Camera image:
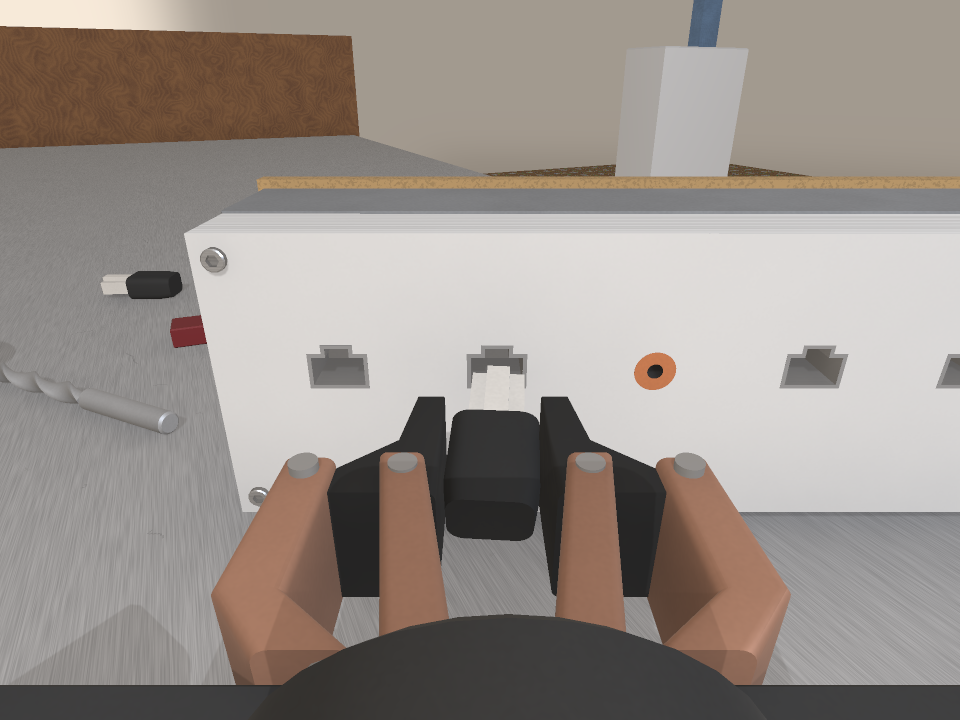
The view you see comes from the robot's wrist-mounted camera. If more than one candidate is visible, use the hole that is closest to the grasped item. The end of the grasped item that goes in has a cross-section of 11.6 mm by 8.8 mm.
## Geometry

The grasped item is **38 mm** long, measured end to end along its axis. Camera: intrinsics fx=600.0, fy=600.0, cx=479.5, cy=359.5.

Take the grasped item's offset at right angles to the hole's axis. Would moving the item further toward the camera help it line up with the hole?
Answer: Yes
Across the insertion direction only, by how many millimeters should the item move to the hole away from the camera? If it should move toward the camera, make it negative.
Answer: -1 mm
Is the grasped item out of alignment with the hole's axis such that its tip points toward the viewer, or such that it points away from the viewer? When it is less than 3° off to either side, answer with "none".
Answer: Toward
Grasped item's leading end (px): (498, 384)
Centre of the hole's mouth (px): (496, 371)
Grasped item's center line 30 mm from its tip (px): (491, 487)
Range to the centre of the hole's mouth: 14.0 cm
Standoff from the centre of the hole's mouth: 4 mm
